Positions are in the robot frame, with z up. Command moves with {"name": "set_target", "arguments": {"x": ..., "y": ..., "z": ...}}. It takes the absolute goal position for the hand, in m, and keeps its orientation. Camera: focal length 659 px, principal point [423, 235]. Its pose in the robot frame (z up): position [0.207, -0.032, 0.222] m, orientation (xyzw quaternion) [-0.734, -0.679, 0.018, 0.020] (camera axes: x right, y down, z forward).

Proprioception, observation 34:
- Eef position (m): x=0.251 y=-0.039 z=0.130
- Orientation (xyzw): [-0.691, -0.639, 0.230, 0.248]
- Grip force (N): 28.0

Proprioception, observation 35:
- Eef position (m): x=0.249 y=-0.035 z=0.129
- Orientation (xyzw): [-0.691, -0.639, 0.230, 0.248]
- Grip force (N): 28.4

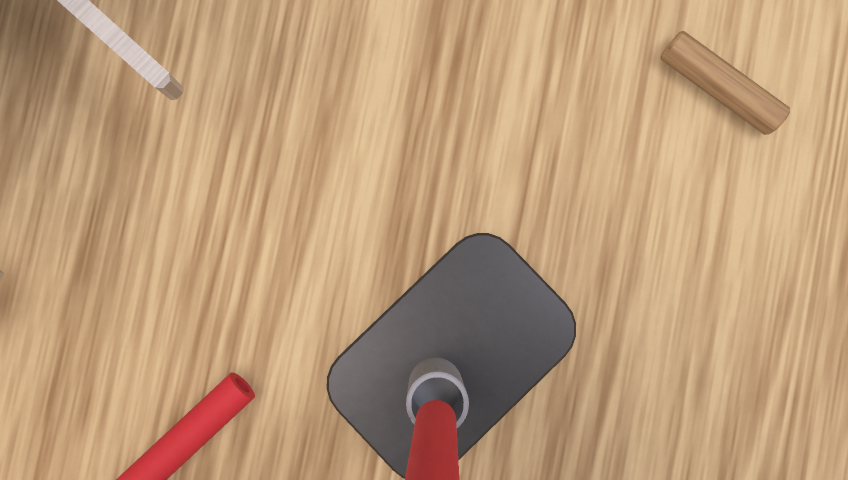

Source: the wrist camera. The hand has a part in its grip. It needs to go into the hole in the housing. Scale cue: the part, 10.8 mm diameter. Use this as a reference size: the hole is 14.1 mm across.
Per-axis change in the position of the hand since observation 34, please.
x=-0.002 y=0.004 z=-0.001

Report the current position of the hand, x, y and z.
x=0.249 y=-0.035 z=0.129

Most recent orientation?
[-0.691, -0.639, 0.230, 0.248]

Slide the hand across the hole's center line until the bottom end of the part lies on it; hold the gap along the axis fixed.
{"name": "set_target", "arguments": {"x": 0.245, "y": -0.034, "z": 0.129}}
